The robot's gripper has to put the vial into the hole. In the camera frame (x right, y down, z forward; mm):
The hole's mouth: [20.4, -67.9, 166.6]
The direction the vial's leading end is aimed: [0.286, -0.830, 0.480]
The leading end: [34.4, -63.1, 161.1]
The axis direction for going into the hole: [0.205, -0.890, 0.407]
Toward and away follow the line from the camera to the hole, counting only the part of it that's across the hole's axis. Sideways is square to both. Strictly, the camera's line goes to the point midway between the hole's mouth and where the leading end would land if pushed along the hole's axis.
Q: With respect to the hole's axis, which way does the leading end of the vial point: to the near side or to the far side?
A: Far side

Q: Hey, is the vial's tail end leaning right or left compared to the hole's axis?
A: Left

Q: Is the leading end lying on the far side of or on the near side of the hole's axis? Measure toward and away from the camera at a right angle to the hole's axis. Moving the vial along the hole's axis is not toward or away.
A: Near side

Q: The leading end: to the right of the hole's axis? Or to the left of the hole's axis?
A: Right
